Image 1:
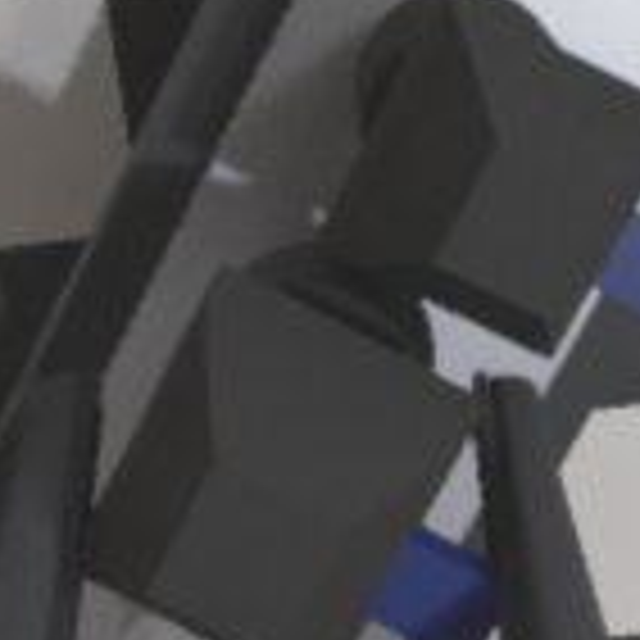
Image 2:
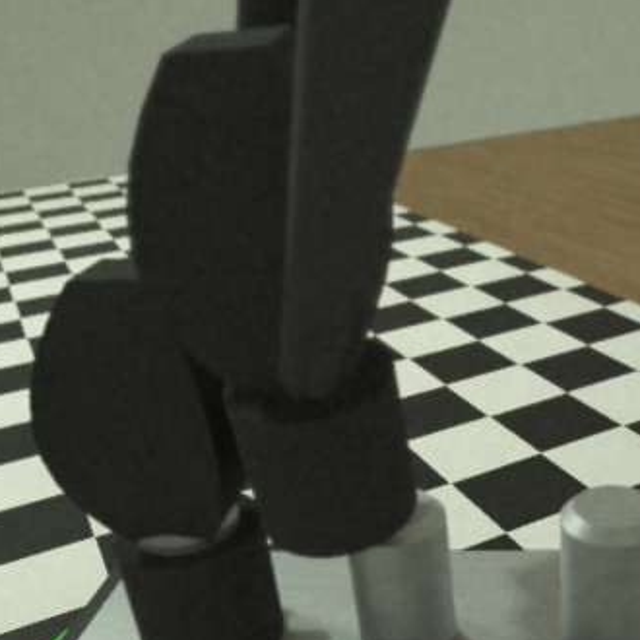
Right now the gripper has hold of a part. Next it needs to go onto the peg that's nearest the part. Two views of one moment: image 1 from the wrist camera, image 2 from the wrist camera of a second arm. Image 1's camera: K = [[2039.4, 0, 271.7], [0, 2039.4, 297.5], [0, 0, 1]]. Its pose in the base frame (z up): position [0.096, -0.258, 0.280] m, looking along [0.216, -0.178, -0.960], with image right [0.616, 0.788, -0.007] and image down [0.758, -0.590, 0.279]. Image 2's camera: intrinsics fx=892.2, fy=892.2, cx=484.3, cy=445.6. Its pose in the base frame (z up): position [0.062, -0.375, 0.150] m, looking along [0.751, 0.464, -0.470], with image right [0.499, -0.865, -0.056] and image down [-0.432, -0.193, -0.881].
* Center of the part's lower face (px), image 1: (320, 352)
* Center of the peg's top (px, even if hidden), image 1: (326, 419)
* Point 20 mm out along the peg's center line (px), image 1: (329, 489)
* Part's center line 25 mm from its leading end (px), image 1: (298, 414)
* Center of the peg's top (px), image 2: (393, 506)
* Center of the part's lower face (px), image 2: (340, 507)
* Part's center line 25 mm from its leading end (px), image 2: (306, 365)
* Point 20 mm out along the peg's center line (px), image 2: (379, 391)
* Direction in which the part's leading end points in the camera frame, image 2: [0.09, 0.82, 0.57]
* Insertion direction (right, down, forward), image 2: [0.06, 0.88, 0.47]
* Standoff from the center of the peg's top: 3 mm
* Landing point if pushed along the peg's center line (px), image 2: (343, 521)
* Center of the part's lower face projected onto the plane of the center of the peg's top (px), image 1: (320, 344)
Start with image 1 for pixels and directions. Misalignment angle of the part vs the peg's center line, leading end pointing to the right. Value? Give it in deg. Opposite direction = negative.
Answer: 5
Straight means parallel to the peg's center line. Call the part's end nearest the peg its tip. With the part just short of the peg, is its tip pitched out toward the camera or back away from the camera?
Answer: Back away from the camera
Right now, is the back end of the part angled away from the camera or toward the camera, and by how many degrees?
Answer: Toward the camera, 5 degrees
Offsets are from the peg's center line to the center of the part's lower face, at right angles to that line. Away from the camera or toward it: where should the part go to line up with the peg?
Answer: Away from it
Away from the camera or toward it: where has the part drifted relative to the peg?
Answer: Toward it
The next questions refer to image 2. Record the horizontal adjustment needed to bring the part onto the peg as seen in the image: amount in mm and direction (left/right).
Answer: 8 mm right
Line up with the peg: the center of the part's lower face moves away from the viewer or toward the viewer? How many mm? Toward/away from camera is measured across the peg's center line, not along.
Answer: 2 mm away
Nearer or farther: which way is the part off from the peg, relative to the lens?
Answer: Nearer
